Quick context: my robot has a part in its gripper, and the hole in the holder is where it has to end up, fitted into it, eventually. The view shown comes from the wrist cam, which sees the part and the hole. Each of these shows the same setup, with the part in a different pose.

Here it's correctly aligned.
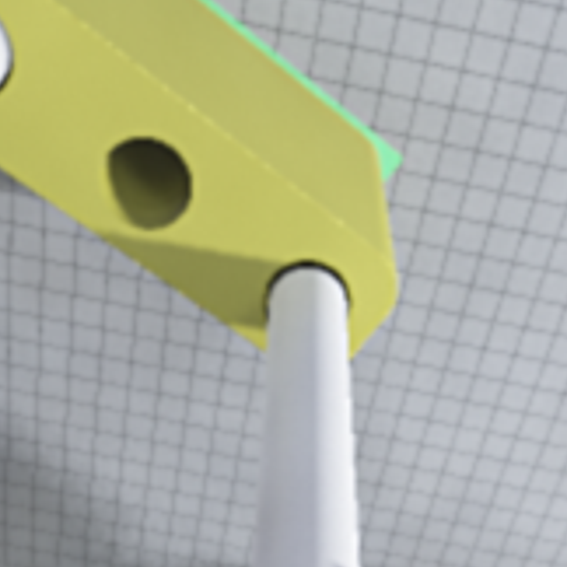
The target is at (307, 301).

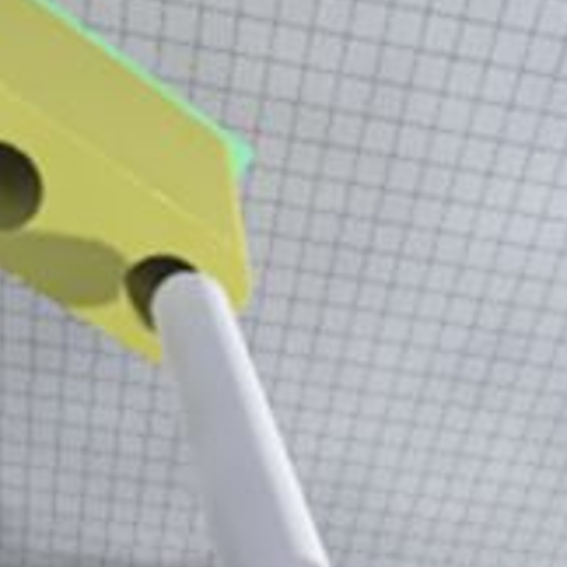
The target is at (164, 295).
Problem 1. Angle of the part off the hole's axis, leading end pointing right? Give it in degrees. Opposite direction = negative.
-6

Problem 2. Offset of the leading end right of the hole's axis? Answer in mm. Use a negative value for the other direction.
4.6
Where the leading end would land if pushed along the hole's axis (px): (187, 285)
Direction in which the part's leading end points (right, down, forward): [-0.21, -0.59, 0.78]

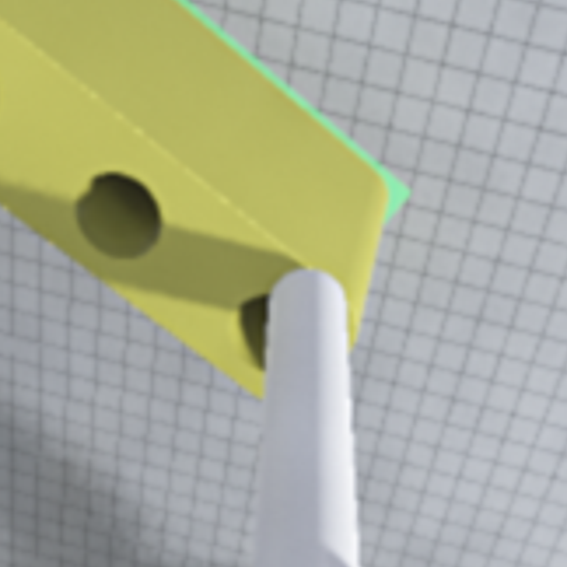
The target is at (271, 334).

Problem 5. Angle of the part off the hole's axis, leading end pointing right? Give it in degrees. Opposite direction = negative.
-7

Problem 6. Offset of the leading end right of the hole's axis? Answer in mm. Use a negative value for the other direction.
4.4
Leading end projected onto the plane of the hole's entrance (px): (309, 295)
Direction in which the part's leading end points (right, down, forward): [0.01, -0.61, 0.80]

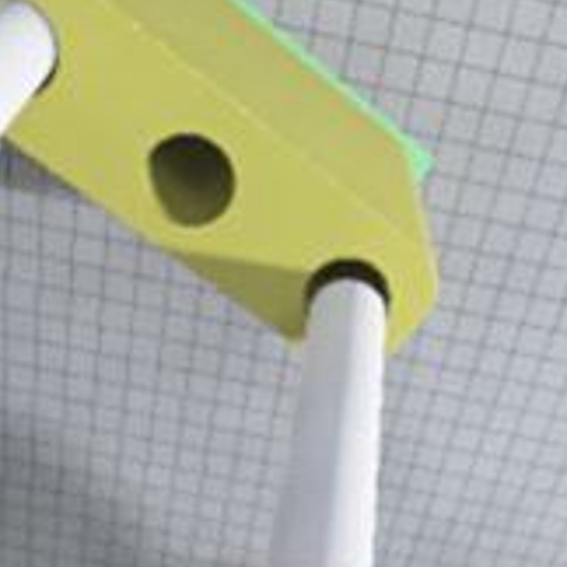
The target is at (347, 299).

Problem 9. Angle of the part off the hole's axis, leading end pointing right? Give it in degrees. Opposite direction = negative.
4
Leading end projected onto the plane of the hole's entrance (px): (347, 312)
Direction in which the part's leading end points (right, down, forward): [0.08, -0.58, 0.81]

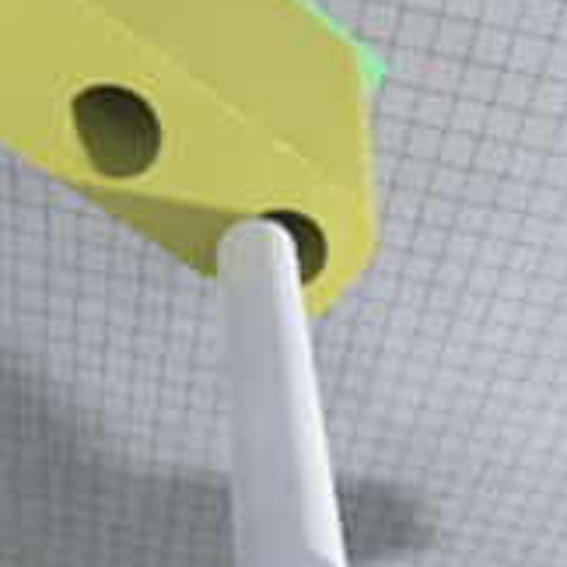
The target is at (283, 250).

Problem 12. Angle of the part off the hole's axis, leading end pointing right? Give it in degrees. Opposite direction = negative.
-5

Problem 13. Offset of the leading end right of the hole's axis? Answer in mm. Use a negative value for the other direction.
-5.1
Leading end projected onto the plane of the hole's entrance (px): (255, 249)
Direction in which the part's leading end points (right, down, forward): [-0.08, -0.69, 0.72]

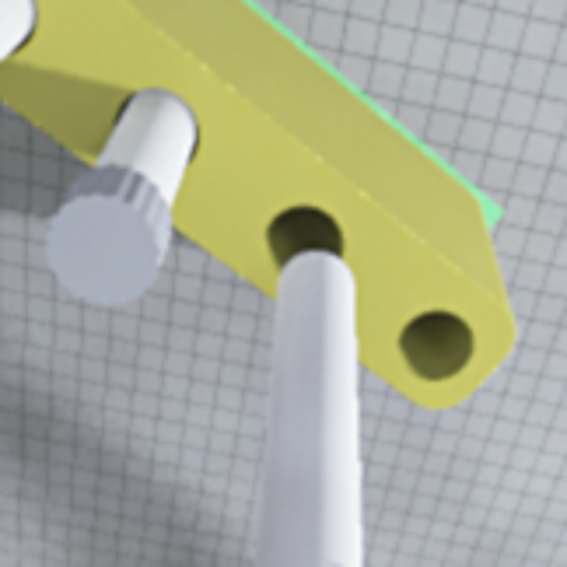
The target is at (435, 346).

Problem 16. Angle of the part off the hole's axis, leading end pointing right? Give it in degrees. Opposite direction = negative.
0

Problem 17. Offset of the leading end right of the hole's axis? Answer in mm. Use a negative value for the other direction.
-22.9
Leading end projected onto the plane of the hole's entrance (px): (317, 237)
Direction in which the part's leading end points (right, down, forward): [0.02, -0.64, 0.77]

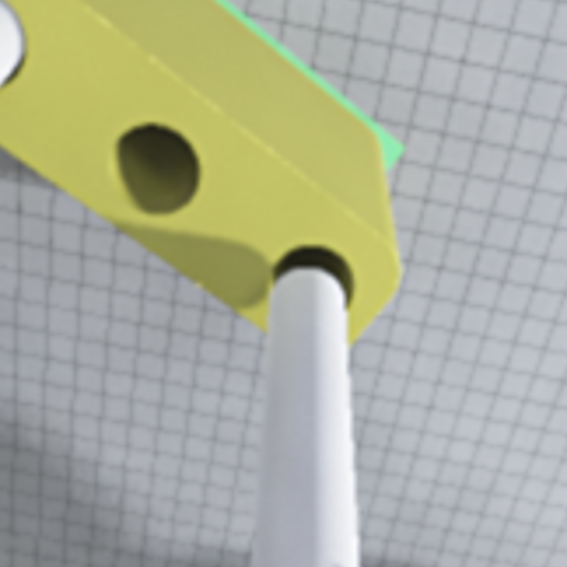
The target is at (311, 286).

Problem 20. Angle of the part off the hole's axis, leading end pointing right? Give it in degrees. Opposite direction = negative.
0

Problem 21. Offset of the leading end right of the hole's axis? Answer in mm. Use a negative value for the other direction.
-1.0
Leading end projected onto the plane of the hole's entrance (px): (306, 287)
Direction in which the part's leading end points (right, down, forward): [0.01, -0.61, 0.80]

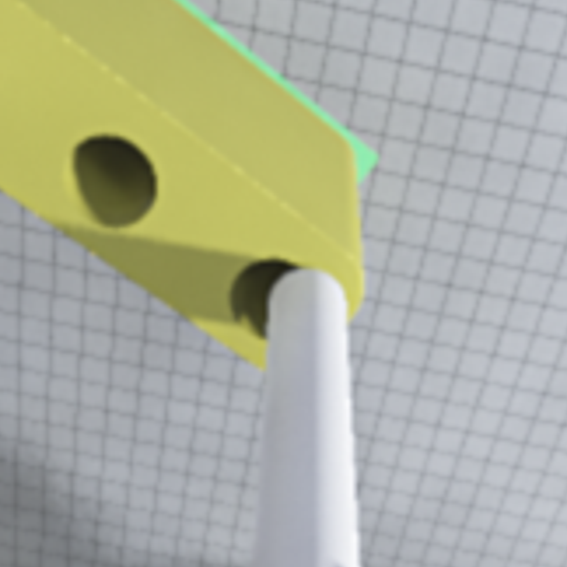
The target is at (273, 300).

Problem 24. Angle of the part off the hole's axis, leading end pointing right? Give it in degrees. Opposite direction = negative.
-1

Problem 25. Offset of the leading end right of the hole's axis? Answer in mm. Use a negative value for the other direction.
6.3
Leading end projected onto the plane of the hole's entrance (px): (307, 301)
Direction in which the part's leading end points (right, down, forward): [0.01, -0.61, 0.80]
